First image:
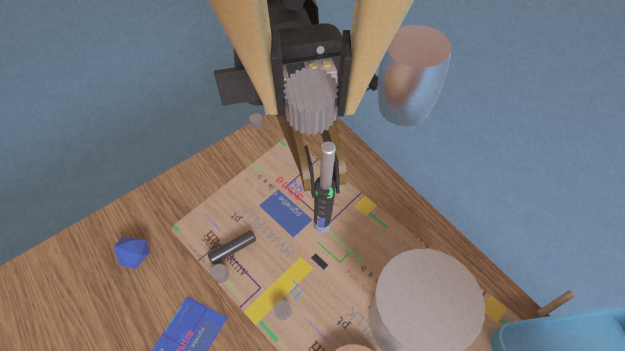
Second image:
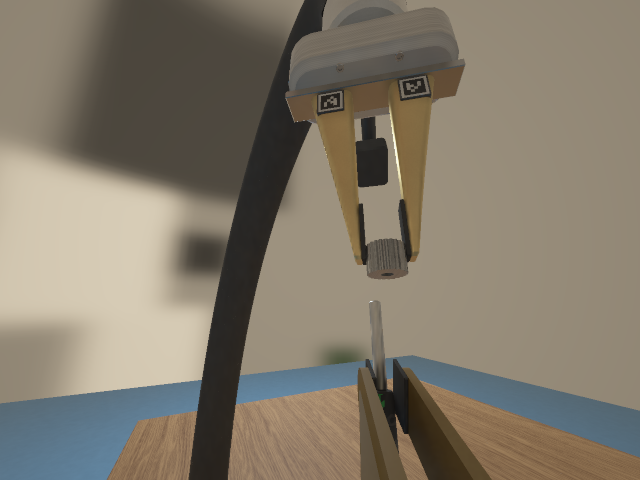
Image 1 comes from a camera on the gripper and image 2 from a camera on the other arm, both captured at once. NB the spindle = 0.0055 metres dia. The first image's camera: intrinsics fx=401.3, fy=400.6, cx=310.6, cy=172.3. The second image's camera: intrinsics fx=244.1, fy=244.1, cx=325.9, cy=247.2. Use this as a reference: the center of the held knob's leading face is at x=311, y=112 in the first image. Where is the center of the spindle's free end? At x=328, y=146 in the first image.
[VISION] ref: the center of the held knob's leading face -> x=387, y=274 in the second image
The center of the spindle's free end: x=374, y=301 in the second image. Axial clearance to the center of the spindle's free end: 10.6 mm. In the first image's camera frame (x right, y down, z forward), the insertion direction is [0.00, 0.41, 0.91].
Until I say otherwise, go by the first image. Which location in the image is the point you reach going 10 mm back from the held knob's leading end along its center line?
x=311, y=96
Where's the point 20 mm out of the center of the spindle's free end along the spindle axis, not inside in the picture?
x=330, y=118
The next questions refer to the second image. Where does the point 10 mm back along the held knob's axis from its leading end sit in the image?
x=385, y=254
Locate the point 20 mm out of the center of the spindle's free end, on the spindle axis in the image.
x=371, y=261
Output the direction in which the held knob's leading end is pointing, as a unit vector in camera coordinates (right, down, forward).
[0.00, 0.93, -0.37]
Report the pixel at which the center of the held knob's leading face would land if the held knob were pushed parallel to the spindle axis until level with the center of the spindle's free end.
x=389, y=297
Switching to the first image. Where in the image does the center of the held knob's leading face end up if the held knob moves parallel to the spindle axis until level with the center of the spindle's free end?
x=311, y=127
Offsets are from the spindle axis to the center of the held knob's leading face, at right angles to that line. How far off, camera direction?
8.0 mm too far from the camera.
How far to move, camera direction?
8.0 mm toward the camera.
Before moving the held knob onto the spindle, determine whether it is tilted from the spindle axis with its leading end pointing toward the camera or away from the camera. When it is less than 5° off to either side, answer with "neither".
neither
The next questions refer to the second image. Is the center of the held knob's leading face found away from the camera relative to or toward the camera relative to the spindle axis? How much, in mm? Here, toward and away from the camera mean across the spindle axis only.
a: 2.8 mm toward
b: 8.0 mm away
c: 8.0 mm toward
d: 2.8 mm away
c
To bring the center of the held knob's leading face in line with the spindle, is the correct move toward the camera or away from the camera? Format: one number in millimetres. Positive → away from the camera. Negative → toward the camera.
8.0
